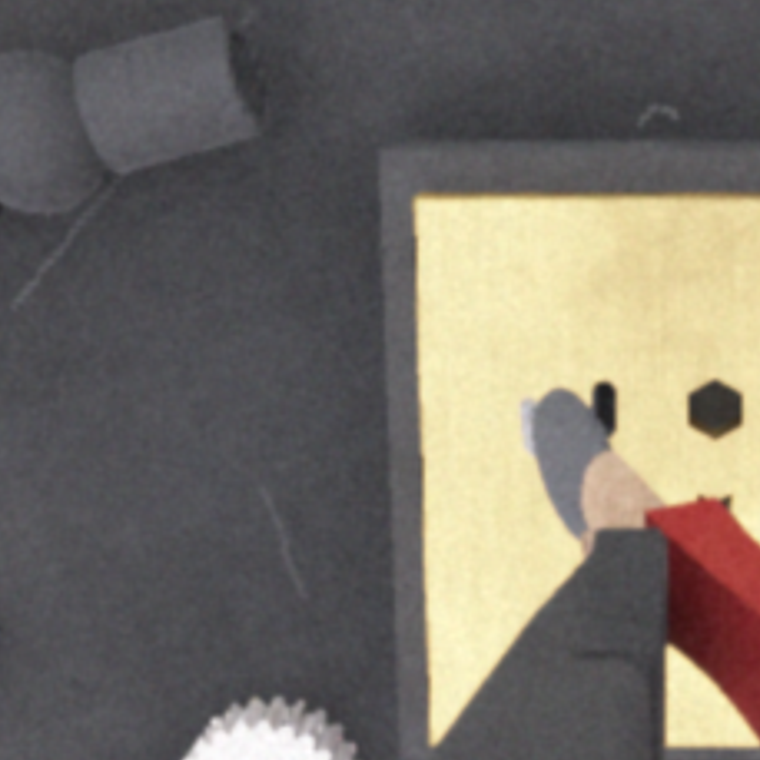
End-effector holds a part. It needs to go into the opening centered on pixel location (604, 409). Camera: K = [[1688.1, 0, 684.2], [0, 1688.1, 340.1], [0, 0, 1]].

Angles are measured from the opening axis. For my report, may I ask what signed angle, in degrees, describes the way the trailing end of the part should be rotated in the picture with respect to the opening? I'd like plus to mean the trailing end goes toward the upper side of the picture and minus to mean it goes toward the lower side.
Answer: +2.1°
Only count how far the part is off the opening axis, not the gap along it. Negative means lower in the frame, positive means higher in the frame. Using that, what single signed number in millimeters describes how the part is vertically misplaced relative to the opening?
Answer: +3.7 mm
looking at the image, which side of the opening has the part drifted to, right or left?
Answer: left
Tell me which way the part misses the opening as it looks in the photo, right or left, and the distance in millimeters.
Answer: Left, 7.9 millimeters
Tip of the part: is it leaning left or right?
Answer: Left.
